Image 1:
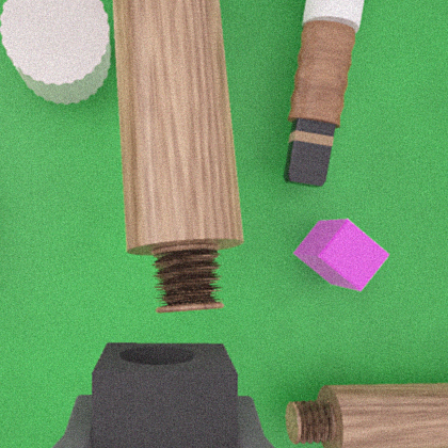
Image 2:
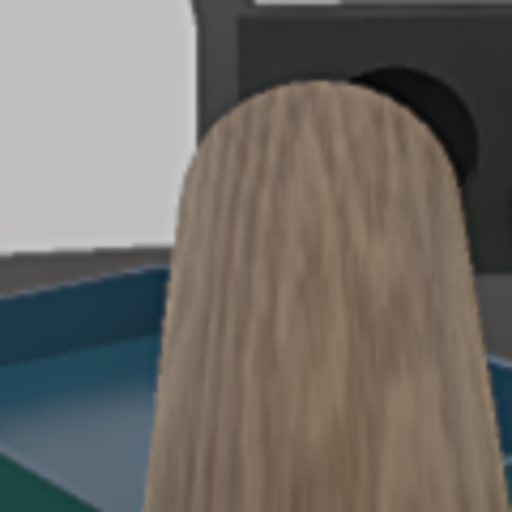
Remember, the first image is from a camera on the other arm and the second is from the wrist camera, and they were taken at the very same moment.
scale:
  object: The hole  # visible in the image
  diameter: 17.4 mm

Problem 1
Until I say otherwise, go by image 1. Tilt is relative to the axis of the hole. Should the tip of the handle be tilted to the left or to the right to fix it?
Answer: The tip should be tilted to the left.

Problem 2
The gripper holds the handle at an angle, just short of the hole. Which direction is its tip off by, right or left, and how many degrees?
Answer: Right, 5 degrees

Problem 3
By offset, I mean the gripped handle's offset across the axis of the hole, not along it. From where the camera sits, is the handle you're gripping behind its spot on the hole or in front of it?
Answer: Behind

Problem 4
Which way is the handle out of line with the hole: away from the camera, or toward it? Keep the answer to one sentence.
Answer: It is out of line away from the camera.

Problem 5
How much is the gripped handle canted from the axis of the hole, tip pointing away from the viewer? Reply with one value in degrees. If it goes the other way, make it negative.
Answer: -9

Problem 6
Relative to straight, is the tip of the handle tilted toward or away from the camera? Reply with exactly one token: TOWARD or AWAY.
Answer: TOWARD

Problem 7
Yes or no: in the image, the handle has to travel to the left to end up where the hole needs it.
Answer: Yes

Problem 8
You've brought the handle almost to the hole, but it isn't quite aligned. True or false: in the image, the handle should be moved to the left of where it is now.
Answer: True
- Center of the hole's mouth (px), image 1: [157, 355]
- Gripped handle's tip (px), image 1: [189, 310]
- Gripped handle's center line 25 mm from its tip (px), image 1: [181, 200]
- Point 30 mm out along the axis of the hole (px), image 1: [158, 220]
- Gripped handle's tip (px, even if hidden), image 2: [318, 171]
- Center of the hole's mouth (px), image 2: [395, 149]
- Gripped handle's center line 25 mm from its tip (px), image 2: [320, 257]
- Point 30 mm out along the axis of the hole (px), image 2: [380, 194]
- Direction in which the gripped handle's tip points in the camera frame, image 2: [-0.03, -0.30, 0.95]
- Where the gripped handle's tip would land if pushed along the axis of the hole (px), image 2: [326, 157]
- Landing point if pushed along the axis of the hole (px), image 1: [189, 354]
